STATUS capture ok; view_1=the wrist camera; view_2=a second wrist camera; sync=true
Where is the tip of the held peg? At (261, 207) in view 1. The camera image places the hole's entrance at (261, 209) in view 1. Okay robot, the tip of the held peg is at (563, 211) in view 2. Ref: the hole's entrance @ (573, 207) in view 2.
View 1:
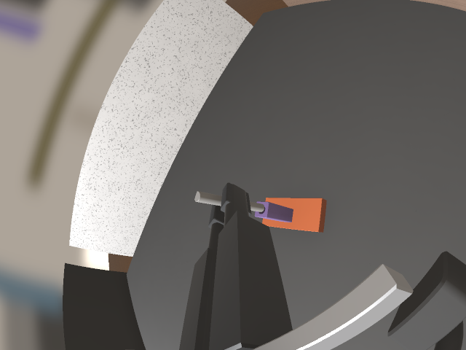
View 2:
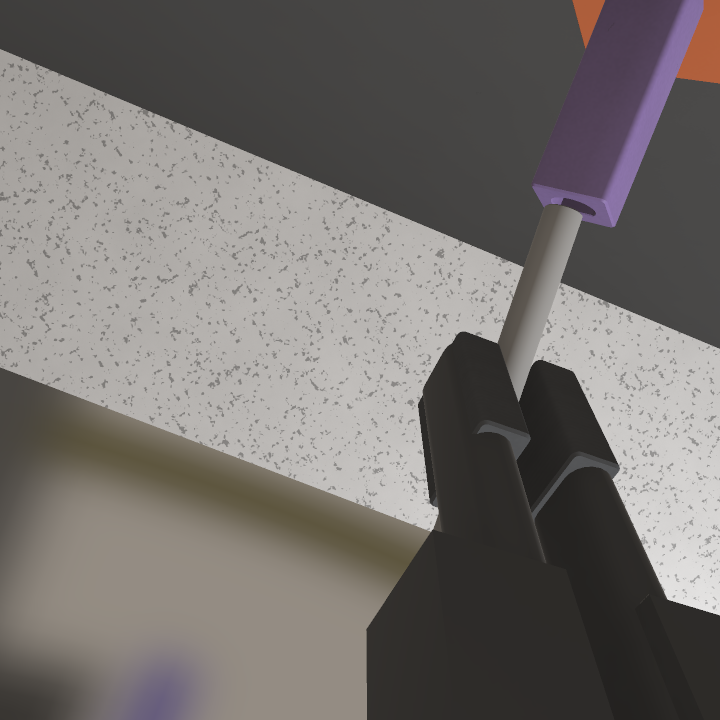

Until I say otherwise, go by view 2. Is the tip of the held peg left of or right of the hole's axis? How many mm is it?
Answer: 1.4 mm left

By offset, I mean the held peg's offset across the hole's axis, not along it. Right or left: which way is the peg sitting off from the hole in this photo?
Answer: left

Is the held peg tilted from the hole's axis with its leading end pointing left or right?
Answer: Left

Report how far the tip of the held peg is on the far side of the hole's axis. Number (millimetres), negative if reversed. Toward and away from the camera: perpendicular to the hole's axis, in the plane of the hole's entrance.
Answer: -0.6

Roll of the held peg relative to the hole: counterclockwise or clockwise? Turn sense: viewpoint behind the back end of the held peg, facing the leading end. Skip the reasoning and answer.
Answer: Clockwise

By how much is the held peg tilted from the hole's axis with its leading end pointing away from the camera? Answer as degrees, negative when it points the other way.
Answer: 1.0

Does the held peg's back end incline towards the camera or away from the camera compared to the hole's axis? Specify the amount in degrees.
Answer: 1.0° towards
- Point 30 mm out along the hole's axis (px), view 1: (239, 203)
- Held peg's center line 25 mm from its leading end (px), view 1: (243, 204)
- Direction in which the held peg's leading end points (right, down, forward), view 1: [0.73, 0.22, 0.65]
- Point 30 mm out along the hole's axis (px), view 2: (517, 345)
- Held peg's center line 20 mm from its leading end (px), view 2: (531, 304)
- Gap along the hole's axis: 1.5 mm
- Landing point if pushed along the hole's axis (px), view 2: (566, 204)
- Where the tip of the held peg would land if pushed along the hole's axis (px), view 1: (262, 208)

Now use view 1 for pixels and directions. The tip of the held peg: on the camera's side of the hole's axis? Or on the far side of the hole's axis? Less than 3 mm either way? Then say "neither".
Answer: neither
